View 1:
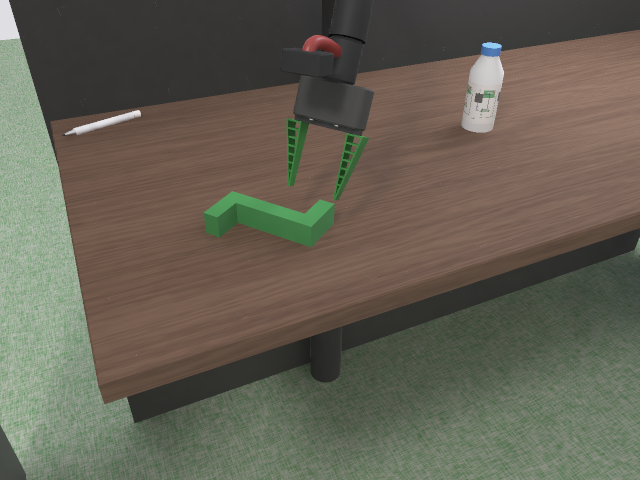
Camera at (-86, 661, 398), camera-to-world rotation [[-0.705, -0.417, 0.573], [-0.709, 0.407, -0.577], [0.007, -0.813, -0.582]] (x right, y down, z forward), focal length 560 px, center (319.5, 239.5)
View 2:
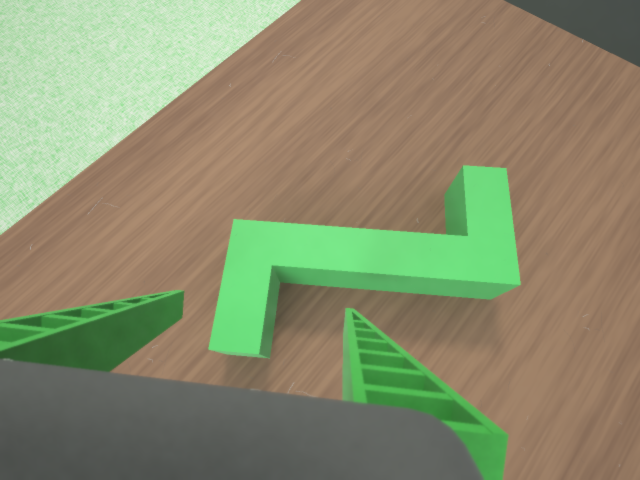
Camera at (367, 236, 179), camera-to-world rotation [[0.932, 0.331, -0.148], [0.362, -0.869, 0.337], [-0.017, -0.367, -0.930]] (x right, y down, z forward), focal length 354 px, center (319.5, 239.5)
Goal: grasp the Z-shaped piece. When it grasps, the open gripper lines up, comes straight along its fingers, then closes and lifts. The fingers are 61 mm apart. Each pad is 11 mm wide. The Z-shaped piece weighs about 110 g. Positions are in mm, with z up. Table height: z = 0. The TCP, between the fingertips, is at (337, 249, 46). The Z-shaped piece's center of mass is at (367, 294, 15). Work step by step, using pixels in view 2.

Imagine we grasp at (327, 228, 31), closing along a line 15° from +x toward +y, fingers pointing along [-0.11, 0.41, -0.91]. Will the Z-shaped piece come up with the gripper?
Open fingertips: (151, 352) and (301, 370)
Their height above the table: 31 mm
Way in: clear.
Between the pads: nothing. They close 2 mm short of it.
Answer: No.
